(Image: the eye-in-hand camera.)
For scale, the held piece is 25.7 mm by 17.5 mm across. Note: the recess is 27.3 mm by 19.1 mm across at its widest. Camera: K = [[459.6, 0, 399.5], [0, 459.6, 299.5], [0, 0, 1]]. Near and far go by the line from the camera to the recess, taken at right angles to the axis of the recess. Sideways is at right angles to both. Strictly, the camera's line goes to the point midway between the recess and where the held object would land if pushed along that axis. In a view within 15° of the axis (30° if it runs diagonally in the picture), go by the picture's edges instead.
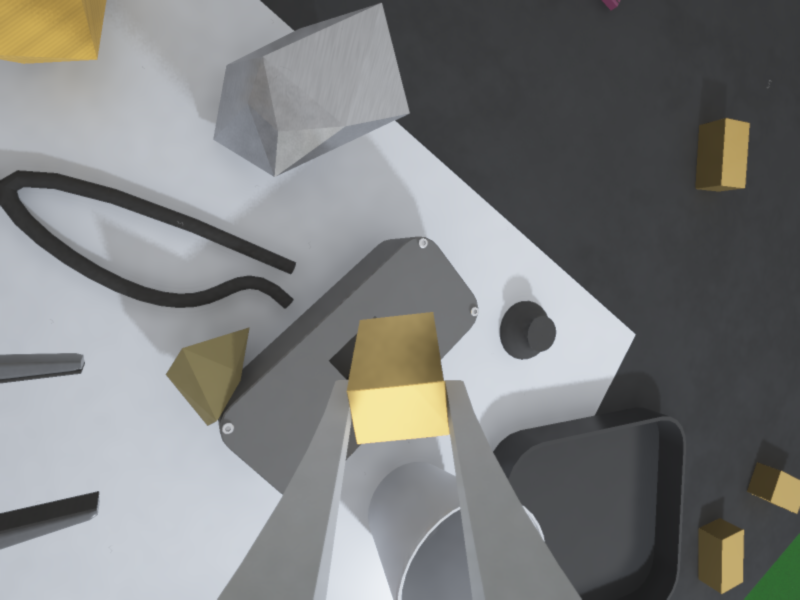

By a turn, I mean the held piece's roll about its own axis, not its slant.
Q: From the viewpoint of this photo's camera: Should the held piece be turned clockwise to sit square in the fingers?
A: yes
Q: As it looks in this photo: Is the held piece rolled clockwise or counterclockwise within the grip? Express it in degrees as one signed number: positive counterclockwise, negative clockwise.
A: +7
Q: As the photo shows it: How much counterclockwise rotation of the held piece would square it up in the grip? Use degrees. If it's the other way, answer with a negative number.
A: -7
